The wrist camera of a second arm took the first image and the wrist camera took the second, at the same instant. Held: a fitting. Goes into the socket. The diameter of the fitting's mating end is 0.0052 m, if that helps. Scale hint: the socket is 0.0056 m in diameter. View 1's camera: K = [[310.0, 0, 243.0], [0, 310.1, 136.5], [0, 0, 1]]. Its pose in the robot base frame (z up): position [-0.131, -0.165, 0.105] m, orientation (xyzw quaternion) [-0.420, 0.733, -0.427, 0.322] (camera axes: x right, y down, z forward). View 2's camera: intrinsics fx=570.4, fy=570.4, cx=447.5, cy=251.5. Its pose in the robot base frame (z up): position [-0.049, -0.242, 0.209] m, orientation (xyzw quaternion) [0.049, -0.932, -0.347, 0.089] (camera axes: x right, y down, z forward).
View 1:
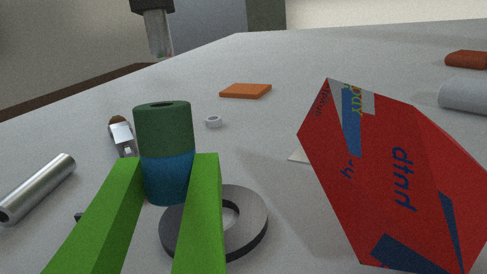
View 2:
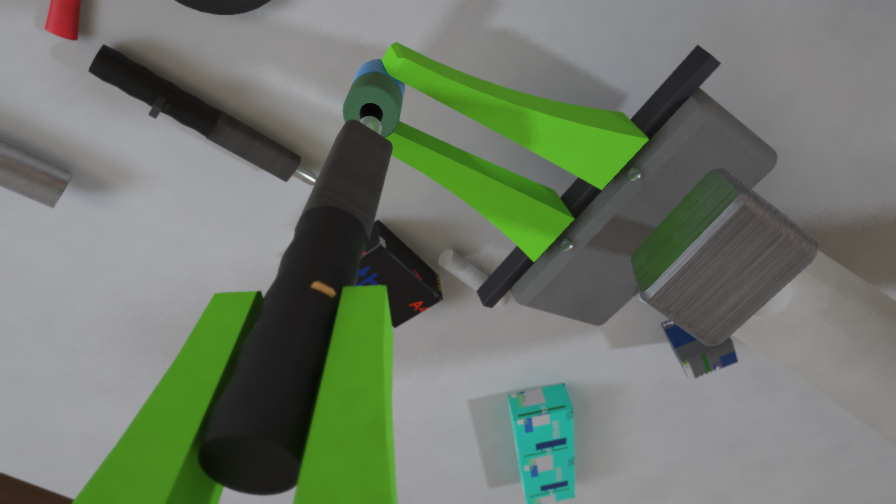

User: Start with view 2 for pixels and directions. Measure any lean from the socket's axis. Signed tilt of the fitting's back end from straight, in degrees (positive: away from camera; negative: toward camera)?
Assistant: +4°

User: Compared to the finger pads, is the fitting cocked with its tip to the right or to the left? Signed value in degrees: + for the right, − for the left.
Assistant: 3

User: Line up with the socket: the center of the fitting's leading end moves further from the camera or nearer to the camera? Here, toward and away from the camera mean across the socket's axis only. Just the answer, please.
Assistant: Further
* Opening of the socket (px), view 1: (161, 104)
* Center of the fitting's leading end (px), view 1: (163, 57)
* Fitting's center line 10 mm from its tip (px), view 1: (154, 12)
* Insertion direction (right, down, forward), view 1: [0.07, 0.96, 0.26]
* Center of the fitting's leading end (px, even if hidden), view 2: (371, 124)
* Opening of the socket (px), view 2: (371, 114)
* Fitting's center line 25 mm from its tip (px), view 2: (351, 179)
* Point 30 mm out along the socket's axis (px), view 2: (355, 166)
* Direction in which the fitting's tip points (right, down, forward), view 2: [0.04, -0.59, 0.81]
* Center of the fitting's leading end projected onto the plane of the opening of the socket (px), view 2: (375, 108)
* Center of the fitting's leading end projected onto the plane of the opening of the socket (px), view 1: (169, 104)
